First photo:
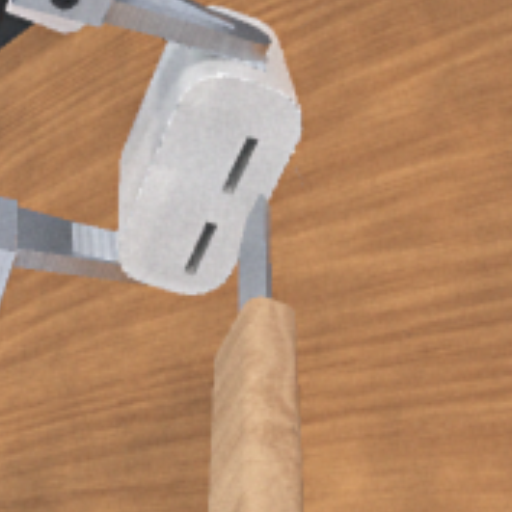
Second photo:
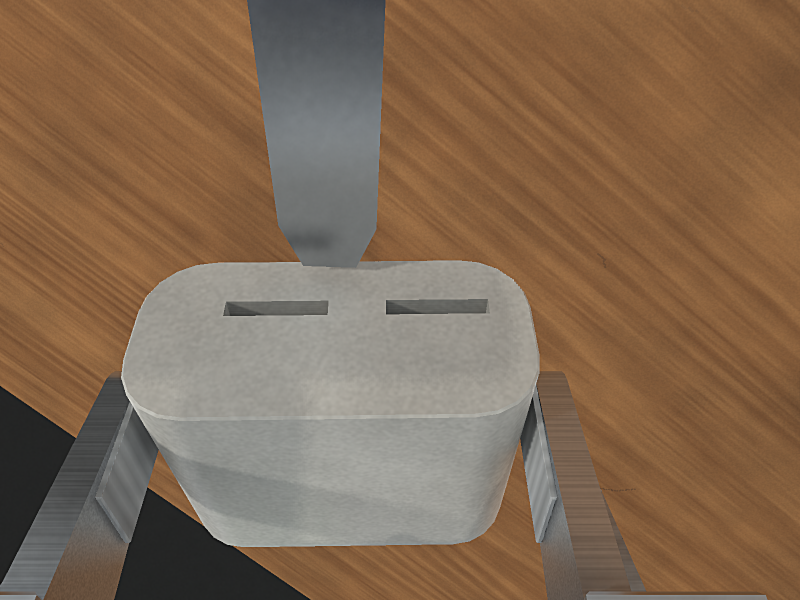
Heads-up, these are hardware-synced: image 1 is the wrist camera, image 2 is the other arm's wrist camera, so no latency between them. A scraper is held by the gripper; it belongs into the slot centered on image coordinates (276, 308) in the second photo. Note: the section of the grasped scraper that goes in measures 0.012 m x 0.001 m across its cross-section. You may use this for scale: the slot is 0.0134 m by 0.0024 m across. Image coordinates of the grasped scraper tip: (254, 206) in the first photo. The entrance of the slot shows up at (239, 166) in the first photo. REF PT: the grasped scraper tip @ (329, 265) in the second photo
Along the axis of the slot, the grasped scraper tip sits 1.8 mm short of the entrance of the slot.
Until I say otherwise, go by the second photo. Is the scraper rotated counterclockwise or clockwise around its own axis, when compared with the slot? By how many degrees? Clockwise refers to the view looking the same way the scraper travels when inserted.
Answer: Clockwise, 1 degree
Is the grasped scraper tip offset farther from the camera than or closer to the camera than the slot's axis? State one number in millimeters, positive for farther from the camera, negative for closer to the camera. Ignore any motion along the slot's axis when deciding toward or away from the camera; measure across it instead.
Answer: 4
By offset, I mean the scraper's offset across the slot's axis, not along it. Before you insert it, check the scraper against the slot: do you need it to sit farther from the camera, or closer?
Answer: Closer
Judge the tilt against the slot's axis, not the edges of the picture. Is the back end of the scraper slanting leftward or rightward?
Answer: It slants rightward.
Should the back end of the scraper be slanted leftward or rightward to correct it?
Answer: It should be slanted leftward.
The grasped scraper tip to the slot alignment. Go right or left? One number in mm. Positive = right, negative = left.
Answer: -8
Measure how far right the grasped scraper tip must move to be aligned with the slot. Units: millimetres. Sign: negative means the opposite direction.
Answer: -8
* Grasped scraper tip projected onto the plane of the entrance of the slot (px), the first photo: (253, 202)
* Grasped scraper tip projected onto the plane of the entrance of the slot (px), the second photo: (330, 274)
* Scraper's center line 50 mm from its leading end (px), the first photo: (254, 368)
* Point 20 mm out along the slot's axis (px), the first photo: (248, 217)
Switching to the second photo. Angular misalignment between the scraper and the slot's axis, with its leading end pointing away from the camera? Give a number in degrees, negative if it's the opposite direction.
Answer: 5
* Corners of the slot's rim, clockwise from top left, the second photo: (225, 301), (328, 300), (327, 315), (222, 316)
